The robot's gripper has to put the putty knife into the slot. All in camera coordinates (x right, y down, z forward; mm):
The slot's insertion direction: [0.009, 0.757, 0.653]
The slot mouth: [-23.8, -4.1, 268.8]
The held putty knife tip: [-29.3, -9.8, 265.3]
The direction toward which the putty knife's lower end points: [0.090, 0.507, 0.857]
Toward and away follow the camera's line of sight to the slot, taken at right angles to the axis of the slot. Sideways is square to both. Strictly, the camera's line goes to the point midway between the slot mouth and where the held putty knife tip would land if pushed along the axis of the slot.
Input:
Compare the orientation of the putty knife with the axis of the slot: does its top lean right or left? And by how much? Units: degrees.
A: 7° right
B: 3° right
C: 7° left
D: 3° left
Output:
C

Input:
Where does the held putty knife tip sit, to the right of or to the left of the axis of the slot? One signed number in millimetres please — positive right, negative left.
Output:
-5.3

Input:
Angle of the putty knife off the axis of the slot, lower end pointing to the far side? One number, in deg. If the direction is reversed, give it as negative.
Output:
+18

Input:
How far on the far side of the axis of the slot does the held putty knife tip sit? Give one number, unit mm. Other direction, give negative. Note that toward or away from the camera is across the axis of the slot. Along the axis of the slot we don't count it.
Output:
+1.8
